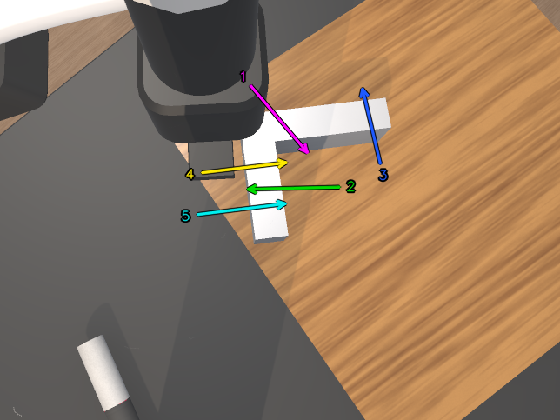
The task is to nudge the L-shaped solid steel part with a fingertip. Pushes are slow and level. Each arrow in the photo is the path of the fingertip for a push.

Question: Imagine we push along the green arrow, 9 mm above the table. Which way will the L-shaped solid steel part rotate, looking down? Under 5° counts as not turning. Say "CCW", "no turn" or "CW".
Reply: CW
